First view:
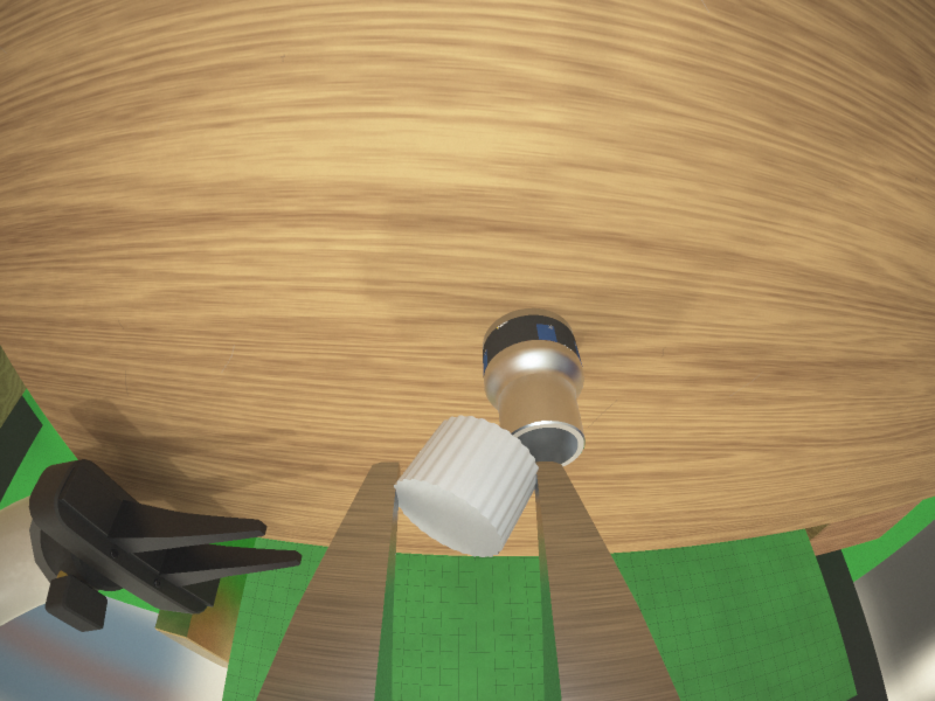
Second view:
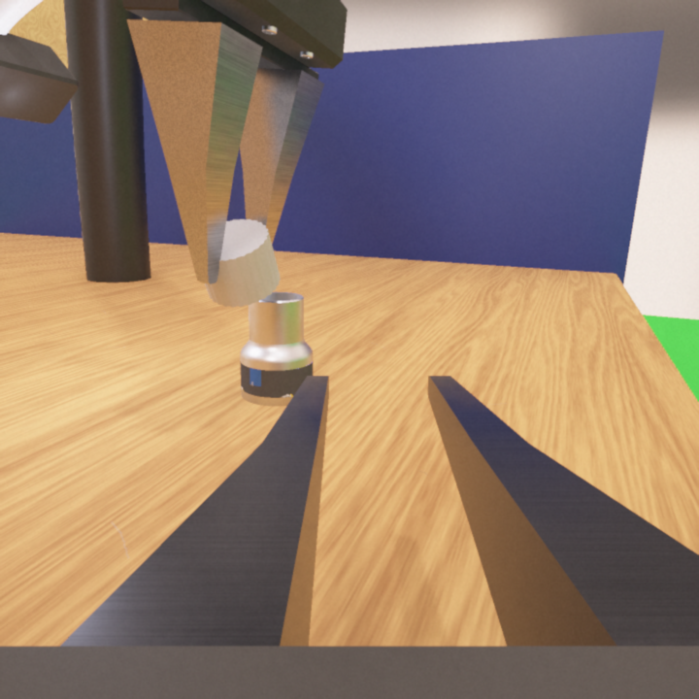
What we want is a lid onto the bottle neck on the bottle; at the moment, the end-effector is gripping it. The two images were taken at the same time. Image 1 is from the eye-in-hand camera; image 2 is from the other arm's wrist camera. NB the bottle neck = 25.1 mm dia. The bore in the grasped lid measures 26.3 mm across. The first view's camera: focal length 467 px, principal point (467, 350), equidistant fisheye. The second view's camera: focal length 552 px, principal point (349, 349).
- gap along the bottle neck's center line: 7 mm
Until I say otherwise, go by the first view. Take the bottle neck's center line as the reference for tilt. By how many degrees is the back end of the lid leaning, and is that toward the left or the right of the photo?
28.0°, toward the left.
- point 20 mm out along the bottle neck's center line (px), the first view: (551, 508)
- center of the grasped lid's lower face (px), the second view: (244, 284)
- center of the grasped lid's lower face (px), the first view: (486, 457)
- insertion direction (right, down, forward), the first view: [0.00, -0.66, 0.75]
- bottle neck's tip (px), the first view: (543, 449)
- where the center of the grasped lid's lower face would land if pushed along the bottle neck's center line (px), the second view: (244, 301)
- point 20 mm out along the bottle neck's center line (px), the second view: (275, 251)
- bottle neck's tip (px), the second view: (276, 296)
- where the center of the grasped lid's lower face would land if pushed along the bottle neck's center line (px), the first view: (485, 436)
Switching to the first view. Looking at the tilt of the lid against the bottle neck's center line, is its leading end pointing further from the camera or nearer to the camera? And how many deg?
further, 4.8°
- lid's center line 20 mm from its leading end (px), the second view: (231, 243)
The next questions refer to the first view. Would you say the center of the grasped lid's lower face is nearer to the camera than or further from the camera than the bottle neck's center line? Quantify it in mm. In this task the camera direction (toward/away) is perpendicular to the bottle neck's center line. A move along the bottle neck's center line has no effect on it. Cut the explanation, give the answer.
nearer, 9 mm
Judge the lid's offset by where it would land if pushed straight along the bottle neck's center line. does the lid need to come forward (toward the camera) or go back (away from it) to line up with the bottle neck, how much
back, 9 mm
